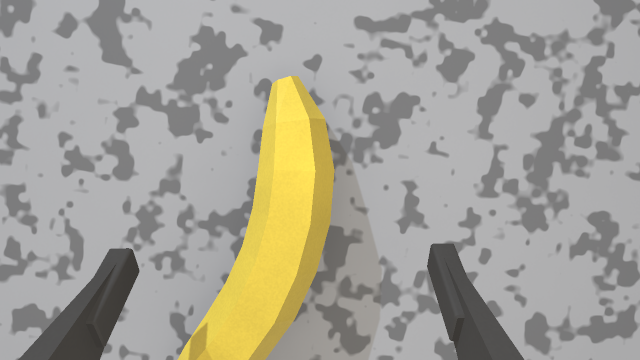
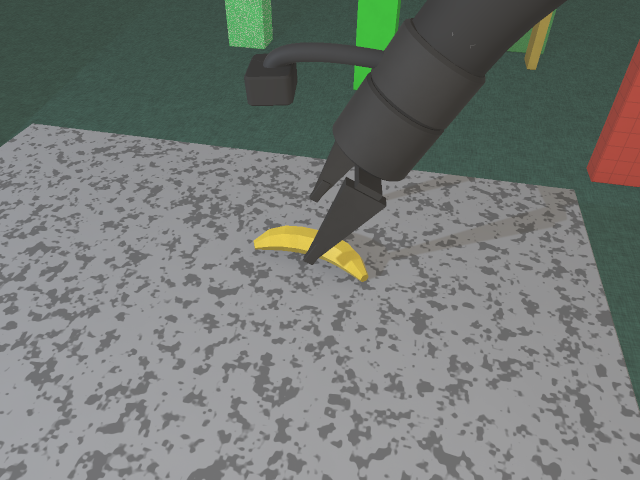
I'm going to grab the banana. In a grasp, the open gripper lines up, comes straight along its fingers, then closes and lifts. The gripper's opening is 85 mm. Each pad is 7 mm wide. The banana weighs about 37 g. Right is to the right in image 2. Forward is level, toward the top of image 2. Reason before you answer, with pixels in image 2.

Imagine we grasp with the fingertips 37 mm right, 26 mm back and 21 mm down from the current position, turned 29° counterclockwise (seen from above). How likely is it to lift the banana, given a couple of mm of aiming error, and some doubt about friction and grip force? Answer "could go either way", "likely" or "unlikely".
Open fingertips: (329, 236) and (373, 293)
Their height above the table: 7 mm
Way in: clear.
The fingers overlap it by 14 mm from their tips.
They meet a corner or a slope.
That's too steep for friction to hold.
Answer: unlikely
